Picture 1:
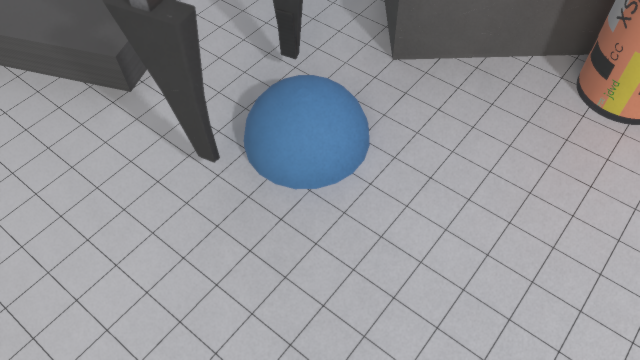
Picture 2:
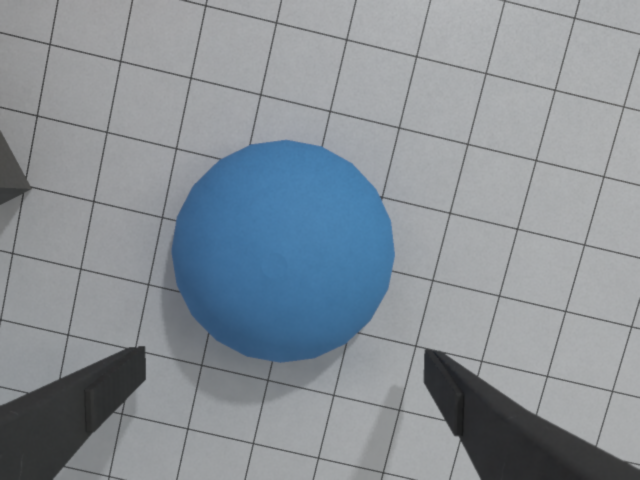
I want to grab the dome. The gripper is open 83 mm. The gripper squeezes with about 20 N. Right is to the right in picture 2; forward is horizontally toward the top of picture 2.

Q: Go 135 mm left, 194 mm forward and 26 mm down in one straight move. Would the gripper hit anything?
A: Yes
